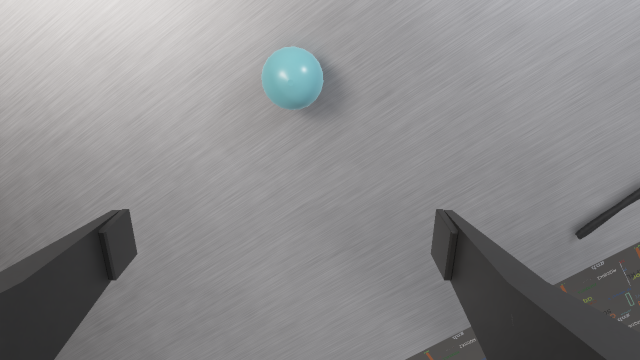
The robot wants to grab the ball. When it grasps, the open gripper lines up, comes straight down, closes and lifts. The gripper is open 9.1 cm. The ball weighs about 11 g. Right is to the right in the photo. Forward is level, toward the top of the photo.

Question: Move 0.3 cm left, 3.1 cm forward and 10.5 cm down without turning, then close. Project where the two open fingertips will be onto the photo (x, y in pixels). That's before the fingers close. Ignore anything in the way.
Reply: [206, 83] and [378, 84]

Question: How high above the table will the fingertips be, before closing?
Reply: 1.9 cm

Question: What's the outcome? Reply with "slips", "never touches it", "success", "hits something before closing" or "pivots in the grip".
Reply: success

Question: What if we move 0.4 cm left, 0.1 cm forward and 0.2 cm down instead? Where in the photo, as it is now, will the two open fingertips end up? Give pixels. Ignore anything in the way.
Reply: [125, 226] and [419, 226]
